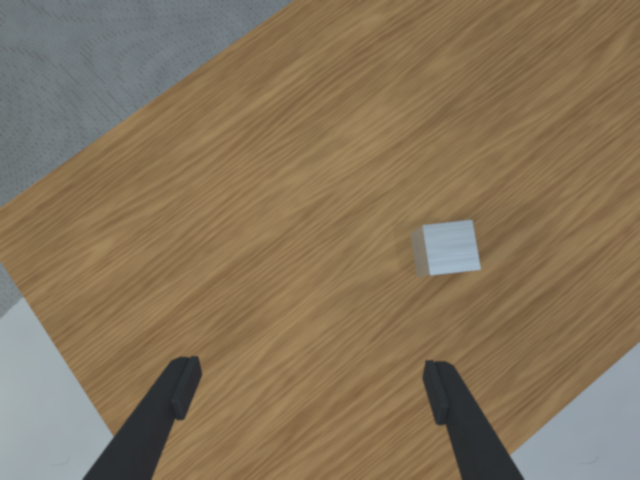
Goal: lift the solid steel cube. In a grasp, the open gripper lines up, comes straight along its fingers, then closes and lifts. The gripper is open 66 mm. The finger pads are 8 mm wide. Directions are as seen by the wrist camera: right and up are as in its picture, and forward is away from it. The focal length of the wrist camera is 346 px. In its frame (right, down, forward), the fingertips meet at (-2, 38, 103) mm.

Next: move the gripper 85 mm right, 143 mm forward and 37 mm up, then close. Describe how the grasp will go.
It's held firmly, and lifts cleanly.

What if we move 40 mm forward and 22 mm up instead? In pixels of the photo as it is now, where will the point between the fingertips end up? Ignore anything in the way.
(314, 278)

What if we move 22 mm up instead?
(313, 291)

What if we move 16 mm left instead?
(256, 366)

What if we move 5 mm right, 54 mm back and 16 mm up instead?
(339, 393)

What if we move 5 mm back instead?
(311, 373)

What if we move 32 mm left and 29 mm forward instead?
(230, 338)

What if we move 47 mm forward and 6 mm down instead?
(314, 339)
